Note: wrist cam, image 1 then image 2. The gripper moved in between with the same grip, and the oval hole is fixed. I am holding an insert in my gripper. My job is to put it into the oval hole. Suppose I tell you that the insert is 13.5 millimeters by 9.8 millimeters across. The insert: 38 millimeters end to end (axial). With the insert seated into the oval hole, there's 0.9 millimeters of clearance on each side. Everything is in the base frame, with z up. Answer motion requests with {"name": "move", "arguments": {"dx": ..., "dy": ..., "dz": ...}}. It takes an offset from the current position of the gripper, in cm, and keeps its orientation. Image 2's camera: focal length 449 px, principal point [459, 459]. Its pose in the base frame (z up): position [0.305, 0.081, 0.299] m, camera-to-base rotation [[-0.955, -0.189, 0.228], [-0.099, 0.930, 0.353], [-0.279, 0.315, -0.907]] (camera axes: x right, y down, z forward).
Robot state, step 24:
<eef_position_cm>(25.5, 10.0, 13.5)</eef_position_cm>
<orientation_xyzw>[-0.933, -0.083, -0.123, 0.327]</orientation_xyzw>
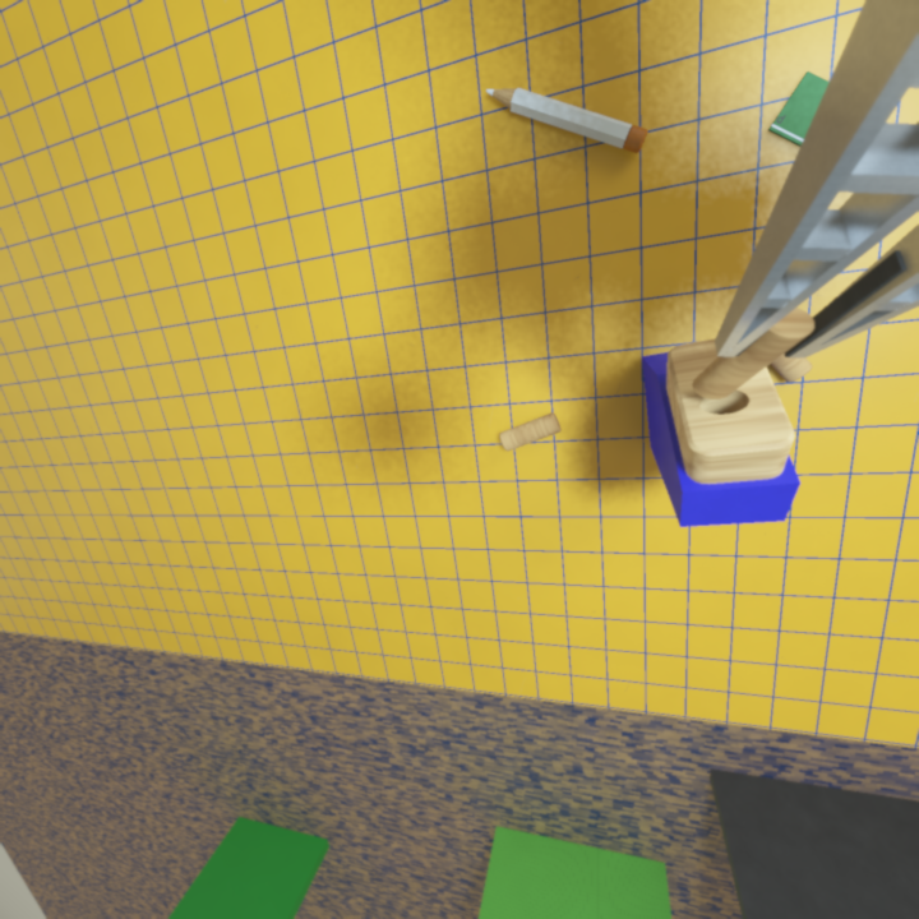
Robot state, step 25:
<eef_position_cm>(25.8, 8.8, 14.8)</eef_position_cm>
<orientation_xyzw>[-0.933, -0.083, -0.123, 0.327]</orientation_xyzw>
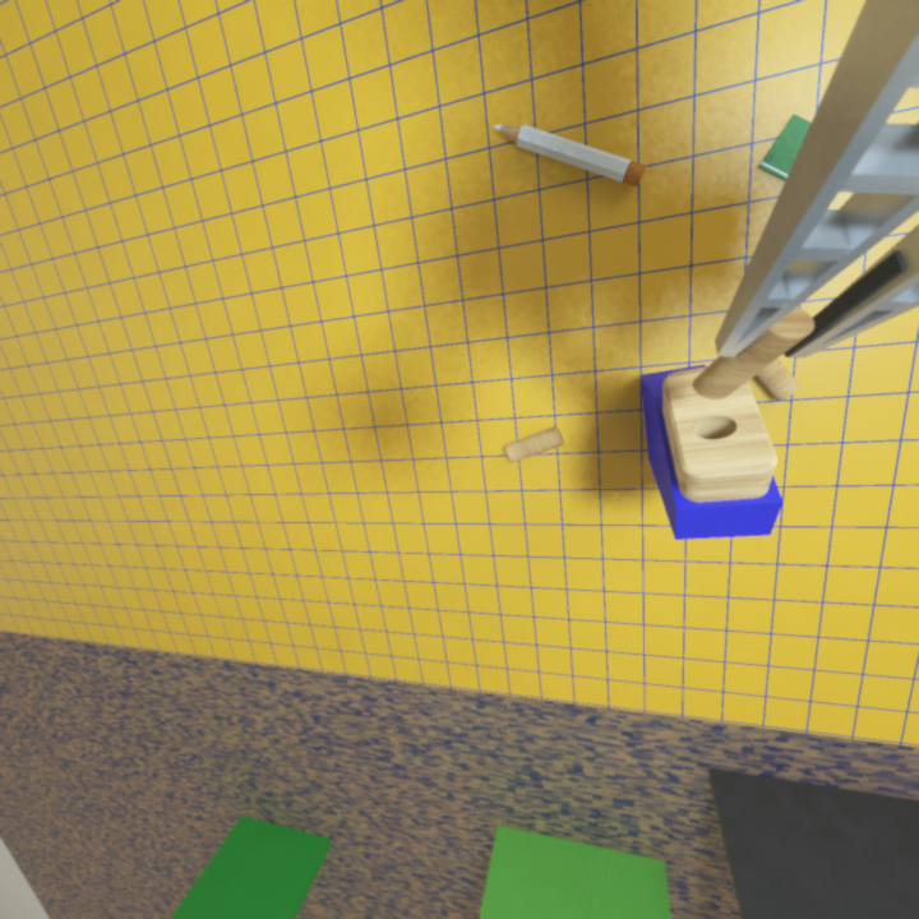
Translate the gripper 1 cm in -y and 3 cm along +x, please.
{"name": "move", "arguments": {"dx": 3.0, "dy": -1.0, "dz": 0.0}}
